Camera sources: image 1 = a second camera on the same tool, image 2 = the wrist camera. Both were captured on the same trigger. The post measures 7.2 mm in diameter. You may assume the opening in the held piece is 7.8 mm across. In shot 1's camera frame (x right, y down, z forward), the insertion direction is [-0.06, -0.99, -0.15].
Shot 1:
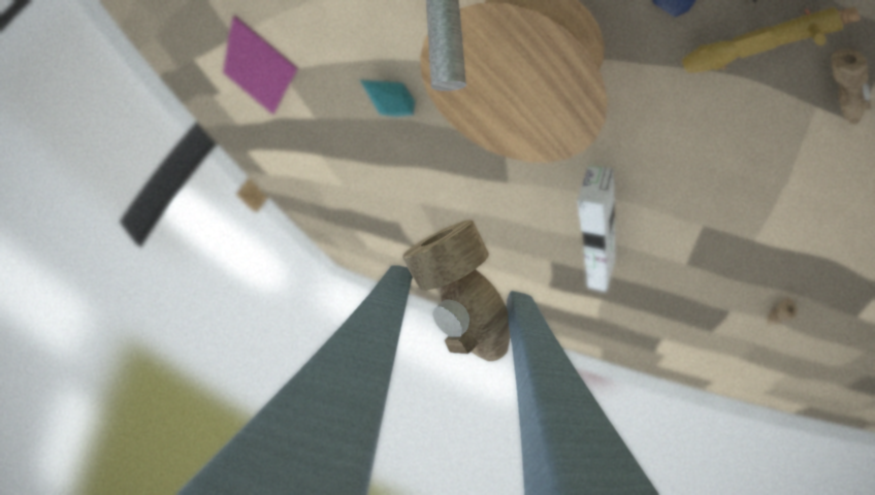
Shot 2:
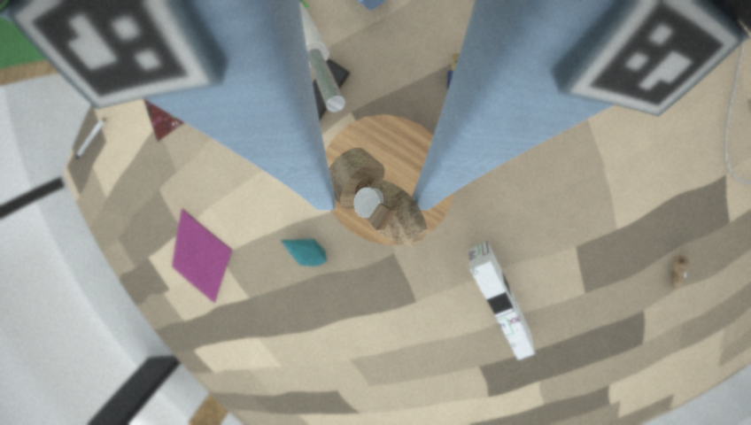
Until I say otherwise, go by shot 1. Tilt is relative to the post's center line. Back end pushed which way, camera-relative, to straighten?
Toward the camera.
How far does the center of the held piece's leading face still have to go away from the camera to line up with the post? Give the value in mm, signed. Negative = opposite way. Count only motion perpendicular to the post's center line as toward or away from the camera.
-4
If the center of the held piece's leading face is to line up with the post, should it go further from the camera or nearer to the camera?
nearer
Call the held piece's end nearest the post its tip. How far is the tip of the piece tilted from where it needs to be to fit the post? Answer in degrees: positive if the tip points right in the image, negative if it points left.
-23°
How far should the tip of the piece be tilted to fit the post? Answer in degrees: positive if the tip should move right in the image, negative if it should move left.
+23°
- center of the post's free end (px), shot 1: (448, 86)
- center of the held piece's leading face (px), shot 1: (437, 237)
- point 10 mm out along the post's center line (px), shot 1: (451, 132)
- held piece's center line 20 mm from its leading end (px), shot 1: (476, 314)
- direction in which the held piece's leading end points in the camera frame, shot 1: [-0.45, -0.88, -0.17]
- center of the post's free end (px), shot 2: (335, 103)
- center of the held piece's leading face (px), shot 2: (346, 170)
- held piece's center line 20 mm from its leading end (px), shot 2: (390, 211)
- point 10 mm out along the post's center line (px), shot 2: (342, 118)
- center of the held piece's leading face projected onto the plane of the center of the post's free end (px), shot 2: (325, 114)
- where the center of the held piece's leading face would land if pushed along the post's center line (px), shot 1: (428, 92)
